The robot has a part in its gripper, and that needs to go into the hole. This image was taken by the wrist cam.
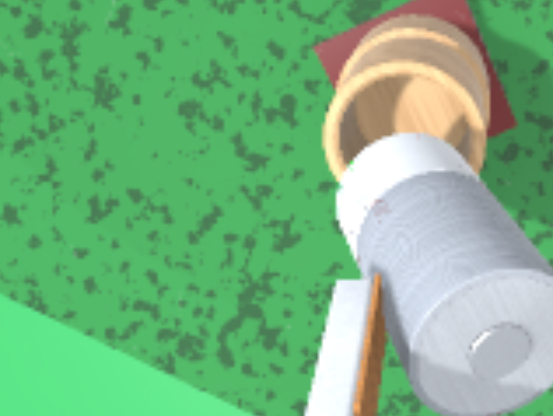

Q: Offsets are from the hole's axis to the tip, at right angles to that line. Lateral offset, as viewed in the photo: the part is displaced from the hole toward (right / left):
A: Right
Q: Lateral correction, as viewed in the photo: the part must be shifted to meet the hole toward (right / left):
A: Left
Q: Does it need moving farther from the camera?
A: No.
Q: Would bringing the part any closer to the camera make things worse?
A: No
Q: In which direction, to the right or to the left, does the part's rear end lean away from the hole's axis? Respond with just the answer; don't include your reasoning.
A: right
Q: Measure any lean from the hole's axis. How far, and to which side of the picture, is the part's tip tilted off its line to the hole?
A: 20° to the left
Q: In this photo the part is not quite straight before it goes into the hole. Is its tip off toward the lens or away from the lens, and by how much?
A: Toward the lens, 2°
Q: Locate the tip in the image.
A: (404, 197)
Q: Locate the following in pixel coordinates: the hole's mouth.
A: (404, 143)
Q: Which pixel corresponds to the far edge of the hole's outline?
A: (392, 203)
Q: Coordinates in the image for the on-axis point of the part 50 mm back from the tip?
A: (476, 314)
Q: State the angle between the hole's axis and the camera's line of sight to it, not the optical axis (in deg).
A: 18 degrees
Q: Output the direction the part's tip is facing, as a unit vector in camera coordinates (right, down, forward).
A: [-0.34, -0.50, 0.79]
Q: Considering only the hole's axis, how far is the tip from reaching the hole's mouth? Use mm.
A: Unclear at this size: roughly 7 to 28 mm. A closer look would help.
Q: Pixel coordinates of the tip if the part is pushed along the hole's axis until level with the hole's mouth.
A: (409, 173)
